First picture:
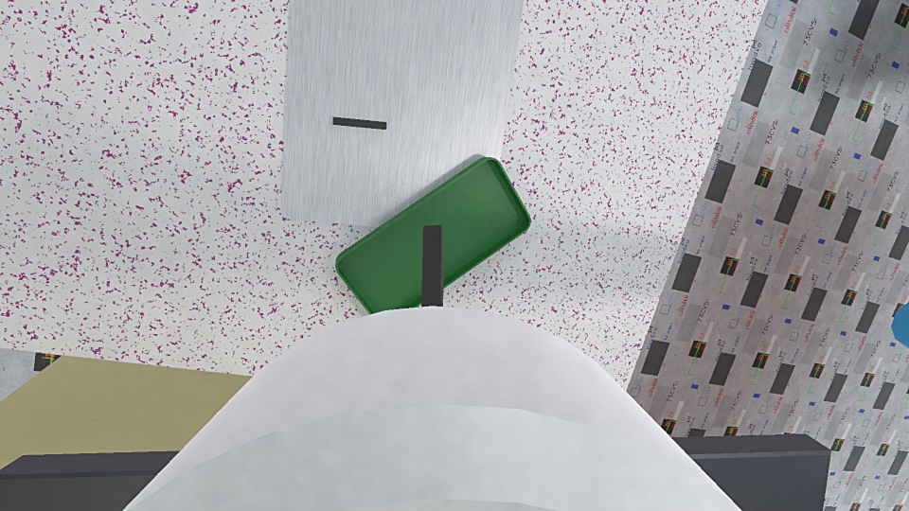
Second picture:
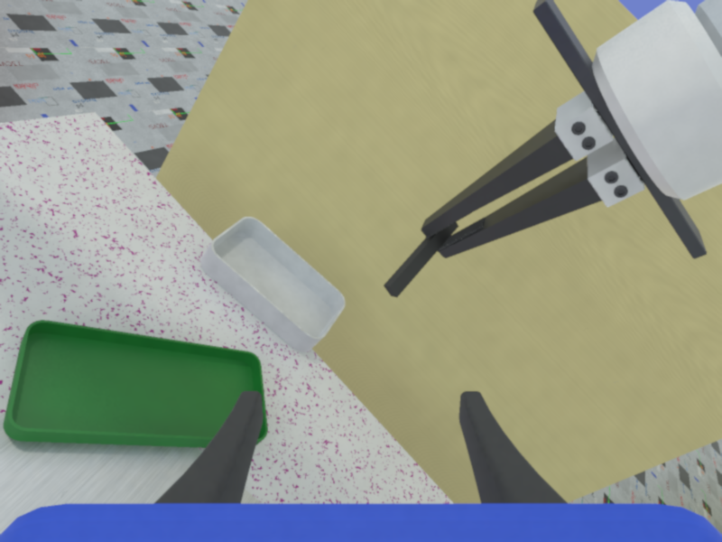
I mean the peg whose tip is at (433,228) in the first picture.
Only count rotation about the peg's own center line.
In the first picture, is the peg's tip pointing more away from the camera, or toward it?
Away
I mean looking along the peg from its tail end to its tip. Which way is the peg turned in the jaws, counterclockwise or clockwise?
Counterclockwise
